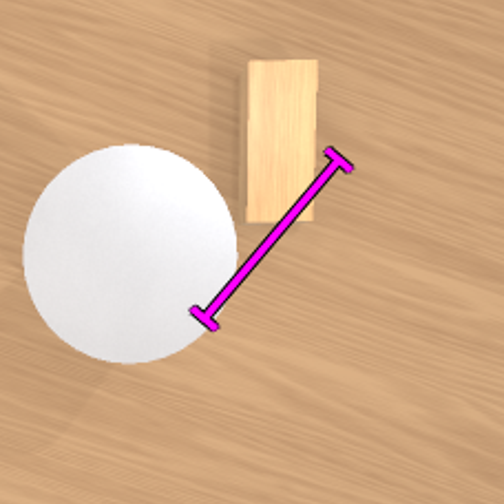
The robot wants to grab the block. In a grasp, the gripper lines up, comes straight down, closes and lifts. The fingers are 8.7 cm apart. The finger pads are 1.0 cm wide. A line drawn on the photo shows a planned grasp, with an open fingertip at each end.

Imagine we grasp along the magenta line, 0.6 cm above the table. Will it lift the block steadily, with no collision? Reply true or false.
false
